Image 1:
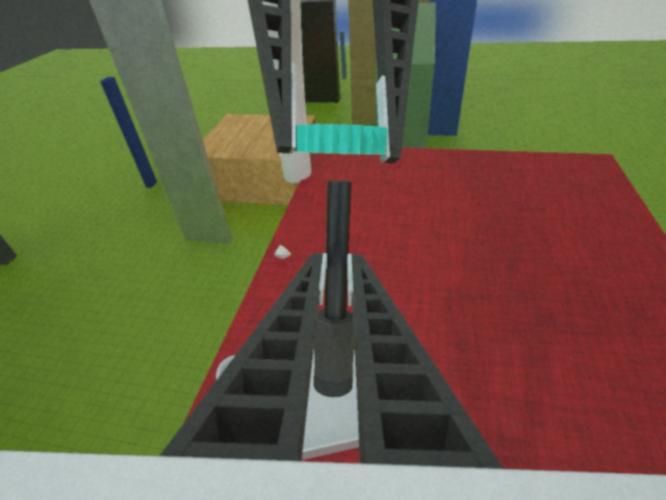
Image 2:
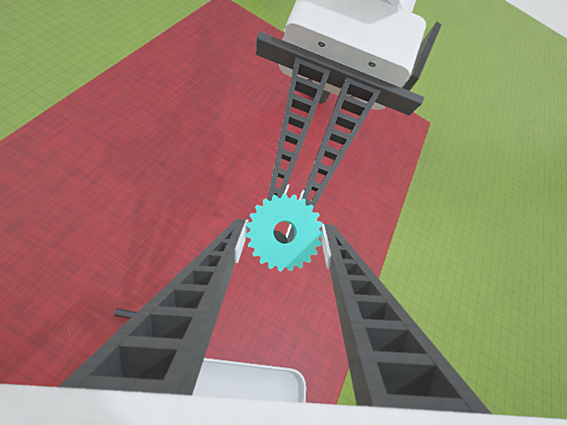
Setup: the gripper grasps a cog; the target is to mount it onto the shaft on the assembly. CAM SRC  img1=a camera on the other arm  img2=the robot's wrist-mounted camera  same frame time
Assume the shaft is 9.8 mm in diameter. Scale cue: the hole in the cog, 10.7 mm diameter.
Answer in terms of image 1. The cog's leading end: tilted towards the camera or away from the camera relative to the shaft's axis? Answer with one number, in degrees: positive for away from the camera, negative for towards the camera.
0.0
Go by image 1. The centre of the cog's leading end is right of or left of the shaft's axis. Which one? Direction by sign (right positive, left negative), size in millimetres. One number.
-0.4
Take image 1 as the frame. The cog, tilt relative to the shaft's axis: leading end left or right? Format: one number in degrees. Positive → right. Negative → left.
0.0
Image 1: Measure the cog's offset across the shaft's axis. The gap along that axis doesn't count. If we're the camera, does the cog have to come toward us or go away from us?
away from us
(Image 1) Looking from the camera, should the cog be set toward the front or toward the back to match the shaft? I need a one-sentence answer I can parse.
It should be set toward the back.
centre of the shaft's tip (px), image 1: [339, 181]
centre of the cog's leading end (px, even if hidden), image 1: [339, 152]
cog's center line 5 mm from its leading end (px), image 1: [339, 138]
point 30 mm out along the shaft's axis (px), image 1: [341, 101]
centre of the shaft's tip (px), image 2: [278, 241]
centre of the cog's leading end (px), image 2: [283, 232]
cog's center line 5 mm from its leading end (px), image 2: [284, 232]
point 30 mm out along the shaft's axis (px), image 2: [282, 241]
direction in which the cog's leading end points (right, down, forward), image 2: [-0.07, 0.10, 0.99]
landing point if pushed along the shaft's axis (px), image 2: [282, 233]
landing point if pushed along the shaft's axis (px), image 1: [338, 182]
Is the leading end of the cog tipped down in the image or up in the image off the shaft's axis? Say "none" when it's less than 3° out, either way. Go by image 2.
none
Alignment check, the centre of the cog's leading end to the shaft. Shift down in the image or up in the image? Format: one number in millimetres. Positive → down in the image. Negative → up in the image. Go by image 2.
+4.2
